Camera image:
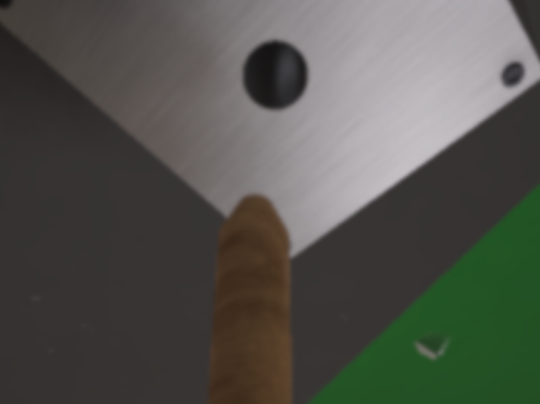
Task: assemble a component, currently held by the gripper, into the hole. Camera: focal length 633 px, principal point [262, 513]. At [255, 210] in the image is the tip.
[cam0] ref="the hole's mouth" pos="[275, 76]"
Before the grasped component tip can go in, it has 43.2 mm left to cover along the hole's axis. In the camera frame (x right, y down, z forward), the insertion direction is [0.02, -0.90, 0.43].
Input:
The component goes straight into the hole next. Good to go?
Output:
Not yet. Shift the component 3.7 mm right and 1.4 mm toward the camera. Then slide it straight in.
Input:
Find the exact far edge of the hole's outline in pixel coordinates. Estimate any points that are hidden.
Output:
[274, 110]
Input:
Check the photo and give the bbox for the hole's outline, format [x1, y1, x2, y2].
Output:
[242, 40, 308, 110]
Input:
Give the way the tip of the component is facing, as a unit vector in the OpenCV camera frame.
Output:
[0.02, -0.90, 0.43]
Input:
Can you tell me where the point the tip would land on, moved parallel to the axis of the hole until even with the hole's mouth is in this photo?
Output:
[259, 82]
